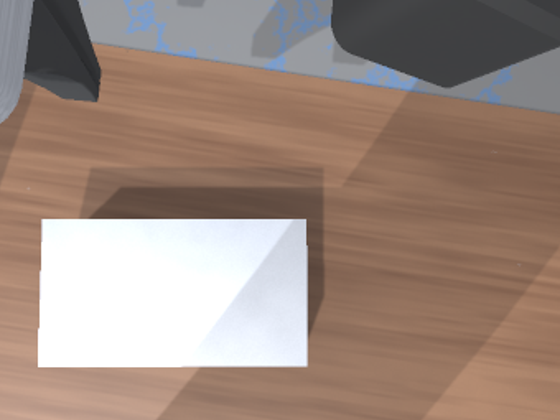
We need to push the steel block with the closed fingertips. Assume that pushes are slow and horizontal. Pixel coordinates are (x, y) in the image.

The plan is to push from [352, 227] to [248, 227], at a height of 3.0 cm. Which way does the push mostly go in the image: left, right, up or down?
left

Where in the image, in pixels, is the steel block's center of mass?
[181, 292]

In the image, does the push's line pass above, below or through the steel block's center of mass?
Above it

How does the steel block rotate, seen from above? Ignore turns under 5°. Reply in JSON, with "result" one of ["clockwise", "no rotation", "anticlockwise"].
{"result": "anticlockwise"}
